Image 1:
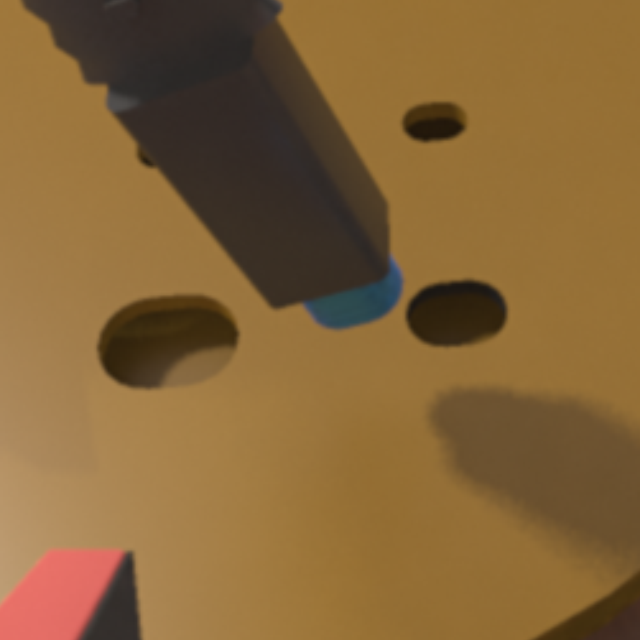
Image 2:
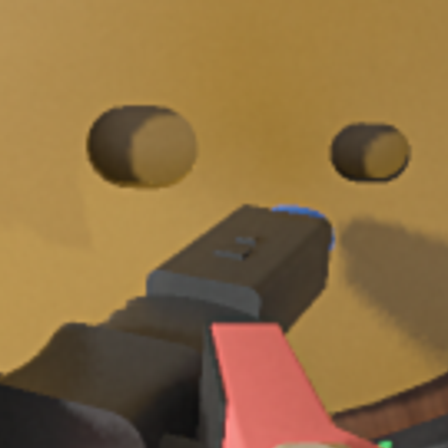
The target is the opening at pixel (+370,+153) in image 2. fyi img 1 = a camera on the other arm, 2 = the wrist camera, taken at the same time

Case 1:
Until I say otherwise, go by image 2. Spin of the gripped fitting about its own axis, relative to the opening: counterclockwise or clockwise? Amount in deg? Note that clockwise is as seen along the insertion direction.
2° clockwise
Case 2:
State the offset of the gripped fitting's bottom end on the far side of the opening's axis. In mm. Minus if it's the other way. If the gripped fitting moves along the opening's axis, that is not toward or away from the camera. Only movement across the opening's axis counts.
6.4
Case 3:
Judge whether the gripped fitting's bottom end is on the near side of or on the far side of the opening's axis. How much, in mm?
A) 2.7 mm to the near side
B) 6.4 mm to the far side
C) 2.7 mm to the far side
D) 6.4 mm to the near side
B
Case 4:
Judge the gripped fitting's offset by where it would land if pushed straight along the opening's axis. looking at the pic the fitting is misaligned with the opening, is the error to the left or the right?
to the left
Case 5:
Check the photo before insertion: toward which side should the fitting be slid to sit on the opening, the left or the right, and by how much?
The right, 14.4 mm
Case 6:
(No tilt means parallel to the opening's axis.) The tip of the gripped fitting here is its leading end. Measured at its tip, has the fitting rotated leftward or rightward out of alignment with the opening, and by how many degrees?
Rightward, 17°
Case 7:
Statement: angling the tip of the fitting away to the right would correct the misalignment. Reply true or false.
false
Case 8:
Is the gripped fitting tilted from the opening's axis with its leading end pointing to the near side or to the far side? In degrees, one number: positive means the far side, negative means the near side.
6
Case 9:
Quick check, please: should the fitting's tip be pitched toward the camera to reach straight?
Yes
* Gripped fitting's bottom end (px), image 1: [358, 296]
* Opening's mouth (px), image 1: [456, 313]
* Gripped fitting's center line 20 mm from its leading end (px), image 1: [287, 195]
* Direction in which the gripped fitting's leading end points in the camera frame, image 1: [0.37, 0.40, 0.84]
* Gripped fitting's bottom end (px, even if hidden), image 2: [298, 233]
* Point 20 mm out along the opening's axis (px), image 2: [379, 185]
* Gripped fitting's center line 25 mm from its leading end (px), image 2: [247, 279]
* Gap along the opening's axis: 18.5 mm
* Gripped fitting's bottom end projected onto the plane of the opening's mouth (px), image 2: [297, 199]
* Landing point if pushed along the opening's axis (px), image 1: [369, 376]
